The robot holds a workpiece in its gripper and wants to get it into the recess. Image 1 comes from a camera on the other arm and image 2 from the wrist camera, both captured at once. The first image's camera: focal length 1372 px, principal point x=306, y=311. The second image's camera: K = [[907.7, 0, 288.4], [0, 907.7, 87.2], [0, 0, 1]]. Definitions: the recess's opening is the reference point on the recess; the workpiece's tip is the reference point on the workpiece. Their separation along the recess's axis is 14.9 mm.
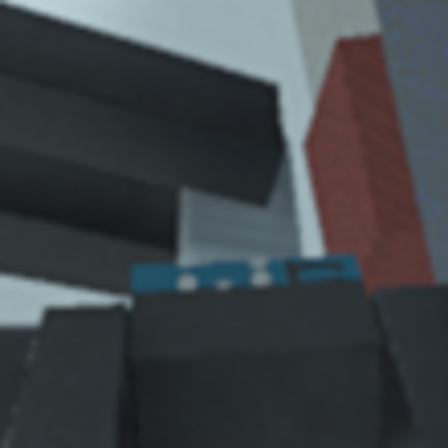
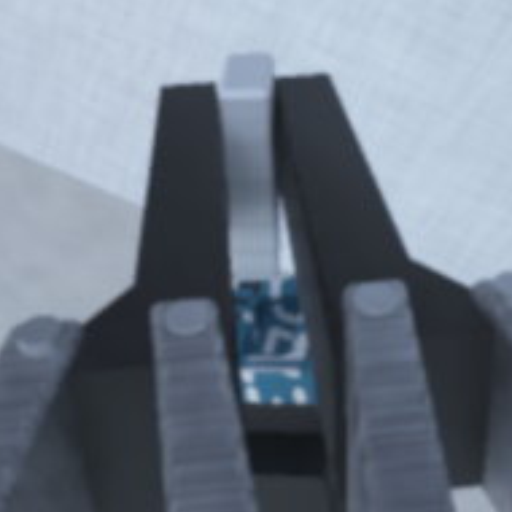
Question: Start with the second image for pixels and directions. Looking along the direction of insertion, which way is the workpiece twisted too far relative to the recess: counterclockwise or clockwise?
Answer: counterclockwise

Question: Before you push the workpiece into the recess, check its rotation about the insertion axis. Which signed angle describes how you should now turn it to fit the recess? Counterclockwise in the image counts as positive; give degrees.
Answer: -10°

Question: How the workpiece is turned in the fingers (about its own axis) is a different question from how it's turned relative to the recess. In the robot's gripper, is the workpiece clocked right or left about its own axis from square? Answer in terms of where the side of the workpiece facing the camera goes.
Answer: Left

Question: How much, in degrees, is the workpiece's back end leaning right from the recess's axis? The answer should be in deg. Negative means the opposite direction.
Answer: 8

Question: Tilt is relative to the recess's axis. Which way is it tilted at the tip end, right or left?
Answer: left
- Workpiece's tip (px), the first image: x=242, y=278
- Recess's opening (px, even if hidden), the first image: x=248, y=330
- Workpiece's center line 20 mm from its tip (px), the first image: x=238, y=204
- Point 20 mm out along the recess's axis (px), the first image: x=240, y=265
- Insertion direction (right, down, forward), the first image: [0.09, 0.44, -0.90]
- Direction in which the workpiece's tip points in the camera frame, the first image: [0.06, 0.56, -0.83]
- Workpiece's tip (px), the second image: x=258, y=256
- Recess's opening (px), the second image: x=271, y=319
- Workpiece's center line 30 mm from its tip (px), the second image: x=249, y=109
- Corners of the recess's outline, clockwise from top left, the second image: x=258, y=289, x=304, y=289, x=286, y=352, x=236, y=351
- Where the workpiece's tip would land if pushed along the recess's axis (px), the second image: x=273, y=319
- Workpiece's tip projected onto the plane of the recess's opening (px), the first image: x=247, y=328
